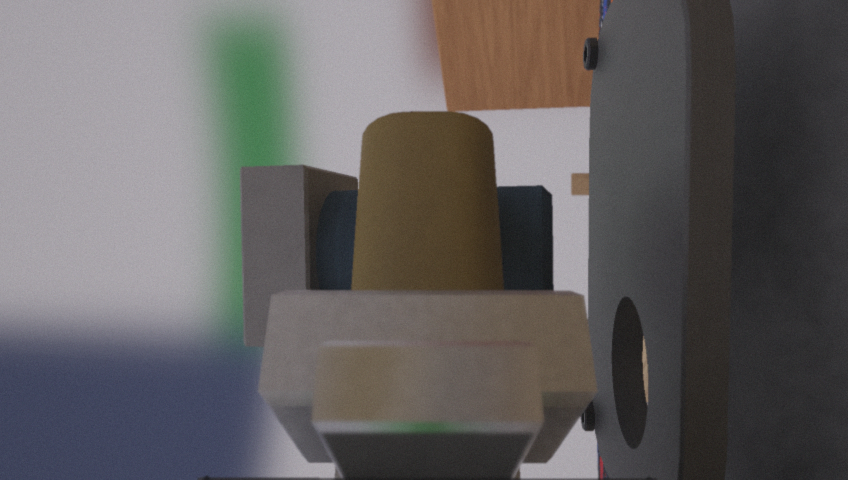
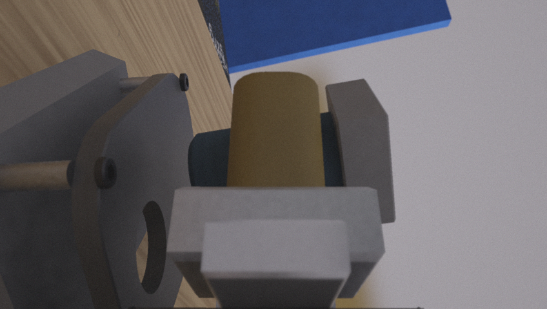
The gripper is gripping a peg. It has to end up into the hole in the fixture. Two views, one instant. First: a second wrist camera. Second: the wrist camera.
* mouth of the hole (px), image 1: (627, 371)
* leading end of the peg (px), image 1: (552, 250)
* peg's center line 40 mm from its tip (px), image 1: (309, 252)
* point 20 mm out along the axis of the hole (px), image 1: (485, 369)
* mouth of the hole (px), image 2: (152, 246)
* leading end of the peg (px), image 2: (199, 173)
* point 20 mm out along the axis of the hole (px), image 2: (239, 242)
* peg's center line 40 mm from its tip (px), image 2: (356, 149)
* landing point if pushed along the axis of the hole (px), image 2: (163, 175)
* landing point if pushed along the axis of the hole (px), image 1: (613, 250)
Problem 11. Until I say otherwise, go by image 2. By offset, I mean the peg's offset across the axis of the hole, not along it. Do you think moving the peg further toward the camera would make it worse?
No
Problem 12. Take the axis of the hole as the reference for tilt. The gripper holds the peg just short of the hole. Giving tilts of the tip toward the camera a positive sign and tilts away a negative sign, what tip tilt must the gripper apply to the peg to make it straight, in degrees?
+4°
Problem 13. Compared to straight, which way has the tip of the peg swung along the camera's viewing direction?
Away from the camera
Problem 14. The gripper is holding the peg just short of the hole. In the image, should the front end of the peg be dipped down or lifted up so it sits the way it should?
up
